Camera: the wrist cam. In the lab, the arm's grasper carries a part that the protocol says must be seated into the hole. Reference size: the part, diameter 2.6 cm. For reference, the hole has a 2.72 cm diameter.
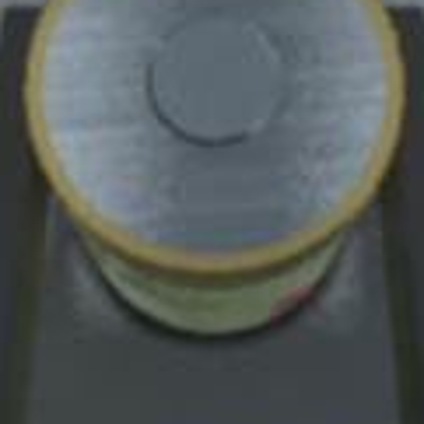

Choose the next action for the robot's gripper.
It's lined up and straight, so push it straight in.
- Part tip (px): (213, 198)
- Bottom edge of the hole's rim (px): (212, 339)
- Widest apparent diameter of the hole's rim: 269 px
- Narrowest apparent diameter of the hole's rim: 266 px
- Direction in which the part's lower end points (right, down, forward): [0.00, 0.28, 0.96]
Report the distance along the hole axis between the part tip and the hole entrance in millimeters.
Hard to tell when looking along the axis: probably 0 to 10 mm. A look from the side would help.
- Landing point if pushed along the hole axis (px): (213, 202)
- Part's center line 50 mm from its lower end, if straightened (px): (217, 82)
